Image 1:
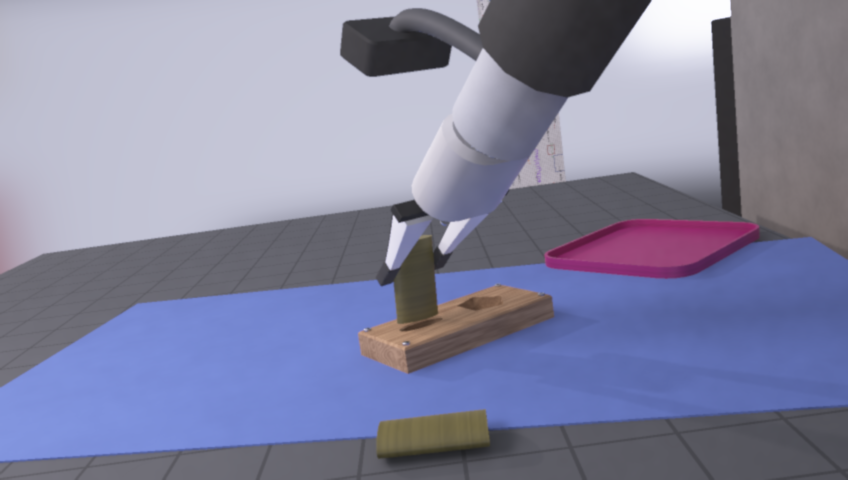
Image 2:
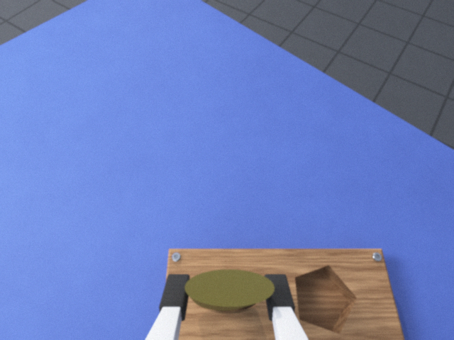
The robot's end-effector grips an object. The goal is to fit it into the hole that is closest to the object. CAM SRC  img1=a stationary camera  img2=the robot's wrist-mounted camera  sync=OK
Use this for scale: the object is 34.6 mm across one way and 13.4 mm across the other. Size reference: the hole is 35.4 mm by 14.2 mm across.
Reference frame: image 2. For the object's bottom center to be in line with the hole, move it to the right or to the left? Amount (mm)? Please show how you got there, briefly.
Bottom at (223, 297), hole at (228, 297)
Gap along the axis ≈ 5.0 mm
Pushed straight in, it lands at (223, 298)
Its miss has a component of 4.8 px to the left
Scale that way ≈ 1.74 px/mm
Offset = 4.8 / 1.74 = 2.8 mm
So: 2.8 mm right
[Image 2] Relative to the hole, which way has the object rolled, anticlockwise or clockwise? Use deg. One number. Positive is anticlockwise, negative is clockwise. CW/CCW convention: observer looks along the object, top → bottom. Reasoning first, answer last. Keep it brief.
Across its bottom, its midline runs from (193, 297) to (252, 297)
Matched to the hole, that would run from (193, 297) to (252, 297)
So it's rolled about 0°
So: 0
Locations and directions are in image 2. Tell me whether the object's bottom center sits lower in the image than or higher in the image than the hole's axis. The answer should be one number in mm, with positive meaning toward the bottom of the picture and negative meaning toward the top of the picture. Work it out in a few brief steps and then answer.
Bottom at (223, 297), hole at (228, 297)
Gap along the axis ≈ 5.0 mm
Pushed straight in, it lands at (223, 298)
Its miss has a component of 0.2 px toward the bottom of the picture
Scale that way ≈ 1.9 px/mm
Offset = 0.2 / 1.9 = 0.1 mm
So: 0.1
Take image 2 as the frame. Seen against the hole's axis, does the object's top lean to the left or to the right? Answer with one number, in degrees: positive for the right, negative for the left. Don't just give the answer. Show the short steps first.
Bottom at (223, 297)
50 mm back along its center line: (228, 289)
If it were straight, that would be at (221, 288)
The difference has a component of 7.2 px to the right
At about 2.46 px/mm, that's 7.2 / 2.46 = 2.9 mm
Its top leans asin(2.9 / 50) = 3° that way, so its bottom points to the left
So: 3
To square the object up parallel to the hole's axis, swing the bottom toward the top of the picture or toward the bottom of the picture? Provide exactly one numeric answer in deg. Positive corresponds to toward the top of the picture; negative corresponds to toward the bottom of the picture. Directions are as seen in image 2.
0
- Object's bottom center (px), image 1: (418, 318)
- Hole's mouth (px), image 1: (422, 323)
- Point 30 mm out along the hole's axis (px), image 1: (416, 283)
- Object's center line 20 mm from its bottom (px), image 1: (415, 290)
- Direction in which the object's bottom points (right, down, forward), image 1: [0.09, 0.98, 0.17]
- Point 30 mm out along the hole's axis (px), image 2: (228, 293)
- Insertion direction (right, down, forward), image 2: [0.00, 0.47, 0.88]
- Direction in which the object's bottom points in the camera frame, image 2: [-0.06, 0.46, 0.88]
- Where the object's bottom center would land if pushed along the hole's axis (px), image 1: (419, 324)
